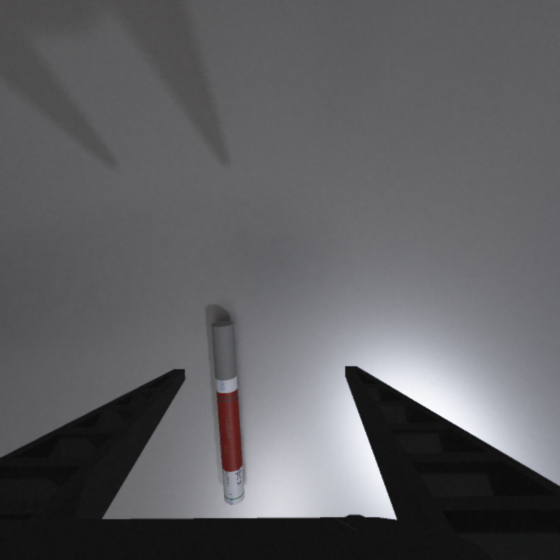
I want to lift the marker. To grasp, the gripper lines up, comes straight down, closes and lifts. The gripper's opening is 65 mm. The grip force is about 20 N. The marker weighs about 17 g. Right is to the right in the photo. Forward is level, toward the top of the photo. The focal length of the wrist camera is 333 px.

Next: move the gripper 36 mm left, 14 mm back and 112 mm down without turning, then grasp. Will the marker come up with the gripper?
Yes

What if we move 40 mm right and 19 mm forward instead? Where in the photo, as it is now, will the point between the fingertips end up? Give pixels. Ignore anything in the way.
(365, 328)

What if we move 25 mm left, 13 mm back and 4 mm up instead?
(201, 407)

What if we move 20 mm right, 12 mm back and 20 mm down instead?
(309, 379)

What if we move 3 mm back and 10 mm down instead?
(266, 368)

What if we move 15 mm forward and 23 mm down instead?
(267, 321)

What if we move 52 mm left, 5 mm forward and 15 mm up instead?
(118, 376)

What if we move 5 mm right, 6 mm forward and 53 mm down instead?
(280, 323)

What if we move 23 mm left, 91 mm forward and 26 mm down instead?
(215, 154)
